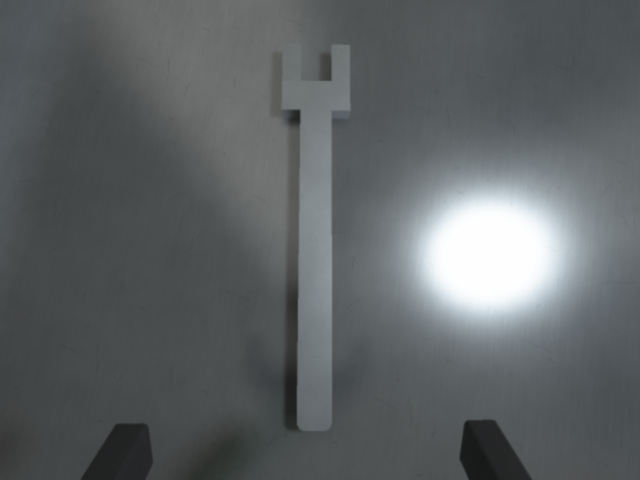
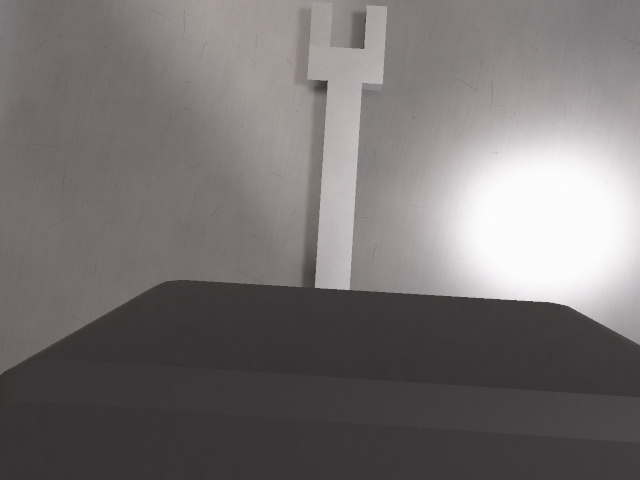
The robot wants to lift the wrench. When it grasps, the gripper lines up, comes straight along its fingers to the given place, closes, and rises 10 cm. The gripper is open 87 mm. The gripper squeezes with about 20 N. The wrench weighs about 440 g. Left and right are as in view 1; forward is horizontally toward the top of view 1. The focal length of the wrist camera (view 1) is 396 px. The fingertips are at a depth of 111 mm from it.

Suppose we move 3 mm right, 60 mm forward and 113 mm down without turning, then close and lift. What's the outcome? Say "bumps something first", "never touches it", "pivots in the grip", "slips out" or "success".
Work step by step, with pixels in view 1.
Open fingertips: [239, 263] and [387, 263]
Their height above the table: 7 mm
Way in: clear.
The fingers overlap it by 7 mm from their tips.
Width at the pads: 18 mm
Once gripped, the pads press on it head-on.
Weight: about 440 g
Center of mass: [315, 207]
The pads can hold that.
Answer: success
